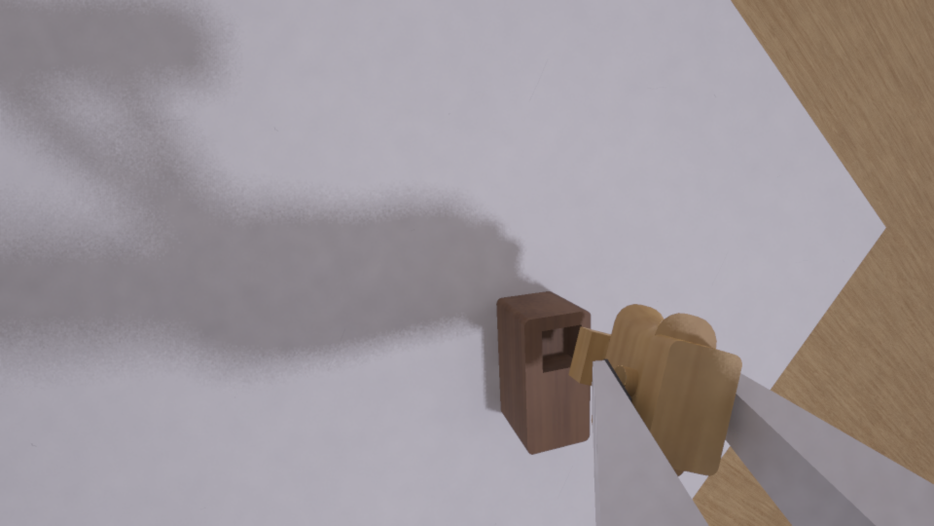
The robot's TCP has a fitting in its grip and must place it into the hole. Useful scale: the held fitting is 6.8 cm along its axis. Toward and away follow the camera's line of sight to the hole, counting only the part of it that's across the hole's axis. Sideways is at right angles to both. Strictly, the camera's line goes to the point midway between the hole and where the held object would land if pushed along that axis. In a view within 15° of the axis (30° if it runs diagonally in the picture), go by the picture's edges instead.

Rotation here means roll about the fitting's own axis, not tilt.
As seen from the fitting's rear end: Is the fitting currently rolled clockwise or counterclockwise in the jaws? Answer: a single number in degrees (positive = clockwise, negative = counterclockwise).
+19.0
